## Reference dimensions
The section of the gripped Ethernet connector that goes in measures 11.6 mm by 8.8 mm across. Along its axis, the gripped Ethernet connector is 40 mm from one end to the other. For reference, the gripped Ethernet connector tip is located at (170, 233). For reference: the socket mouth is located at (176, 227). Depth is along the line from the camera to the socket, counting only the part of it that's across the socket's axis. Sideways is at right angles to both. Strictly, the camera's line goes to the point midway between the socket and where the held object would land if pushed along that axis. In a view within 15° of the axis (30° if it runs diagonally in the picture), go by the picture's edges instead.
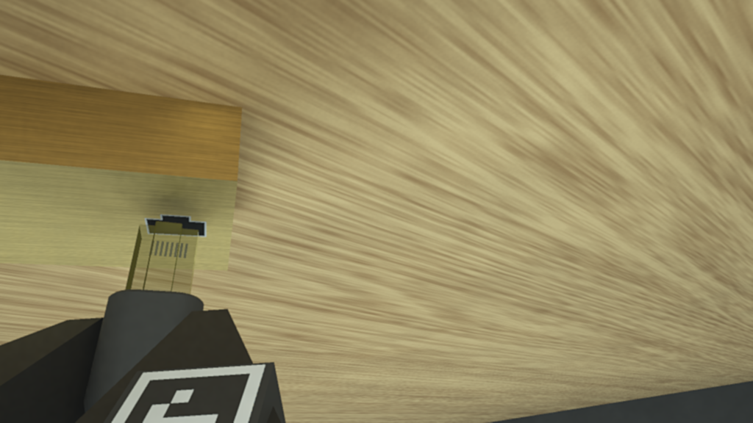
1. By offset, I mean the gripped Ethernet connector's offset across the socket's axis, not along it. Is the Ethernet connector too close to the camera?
Yes.
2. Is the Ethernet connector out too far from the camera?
No
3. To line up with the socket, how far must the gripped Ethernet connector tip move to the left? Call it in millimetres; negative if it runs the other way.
-1.2
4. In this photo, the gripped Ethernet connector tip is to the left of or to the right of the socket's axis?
Left
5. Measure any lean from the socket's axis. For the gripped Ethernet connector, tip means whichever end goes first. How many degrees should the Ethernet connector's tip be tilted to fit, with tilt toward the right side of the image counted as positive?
-2°
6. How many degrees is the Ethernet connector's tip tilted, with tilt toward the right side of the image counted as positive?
2°
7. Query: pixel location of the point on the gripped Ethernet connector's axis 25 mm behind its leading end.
(149, 349)
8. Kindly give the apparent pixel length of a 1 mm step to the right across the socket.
4.7
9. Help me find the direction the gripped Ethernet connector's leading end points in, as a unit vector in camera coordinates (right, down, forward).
[-0.05, -0.87, 0.50]
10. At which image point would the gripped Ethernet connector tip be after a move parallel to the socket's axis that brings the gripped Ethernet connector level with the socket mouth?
(172, 217)
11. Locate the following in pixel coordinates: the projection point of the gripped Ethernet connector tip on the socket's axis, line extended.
(174, 243)
